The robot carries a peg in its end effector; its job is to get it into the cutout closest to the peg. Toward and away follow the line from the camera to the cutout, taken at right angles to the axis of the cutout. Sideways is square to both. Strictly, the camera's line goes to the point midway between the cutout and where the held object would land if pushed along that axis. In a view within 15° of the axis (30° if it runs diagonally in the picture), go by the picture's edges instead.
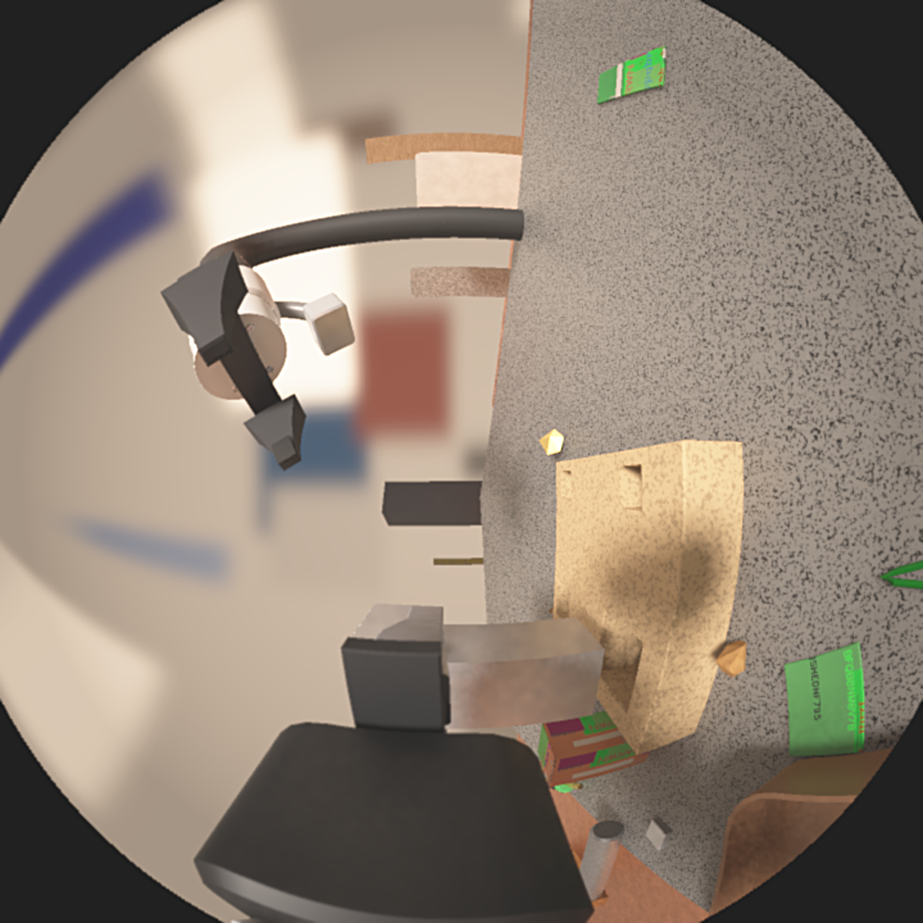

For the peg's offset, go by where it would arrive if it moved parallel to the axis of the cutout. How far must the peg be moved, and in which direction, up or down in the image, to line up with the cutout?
1 mm down
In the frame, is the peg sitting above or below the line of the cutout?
Above
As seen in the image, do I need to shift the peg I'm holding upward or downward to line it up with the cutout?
downward
